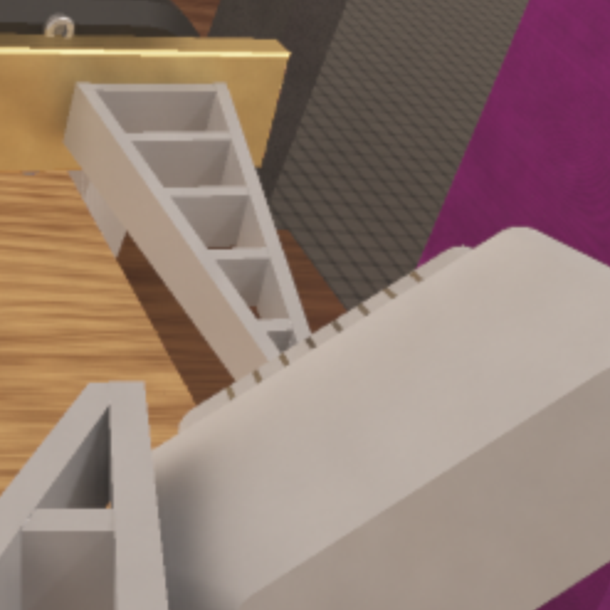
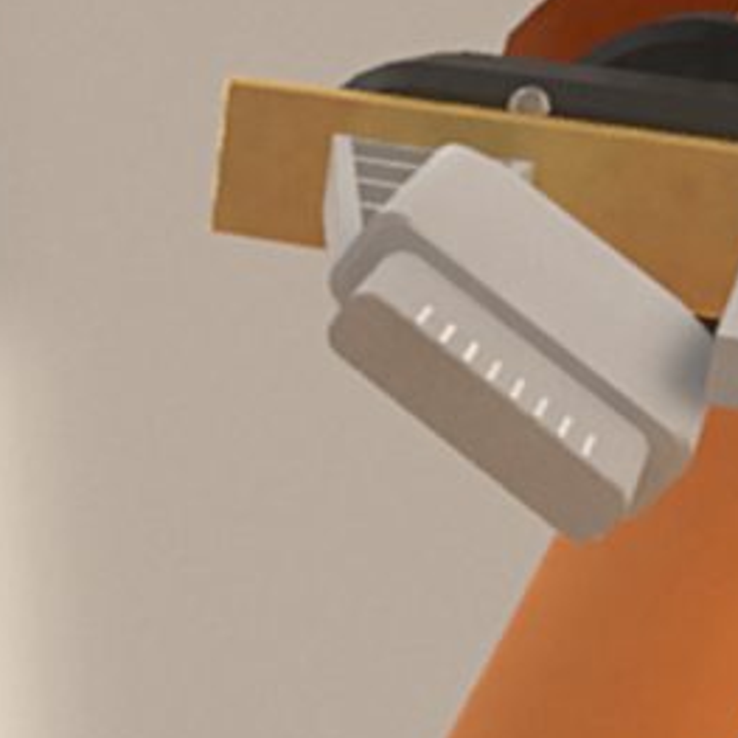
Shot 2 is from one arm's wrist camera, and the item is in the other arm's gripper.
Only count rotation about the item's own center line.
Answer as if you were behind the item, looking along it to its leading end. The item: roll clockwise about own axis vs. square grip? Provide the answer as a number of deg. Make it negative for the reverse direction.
-31
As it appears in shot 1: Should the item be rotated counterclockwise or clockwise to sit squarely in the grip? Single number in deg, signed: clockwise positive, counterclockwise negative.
+31
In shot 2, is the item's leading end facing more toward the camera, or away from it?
Toward
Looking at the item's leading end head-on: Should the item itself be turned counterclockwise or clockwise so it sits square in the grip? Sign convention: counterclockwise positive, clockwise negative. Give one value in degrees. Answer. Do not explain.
+31
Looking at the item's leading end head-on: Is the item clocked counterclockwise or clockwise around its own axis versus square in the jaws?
Clockwise
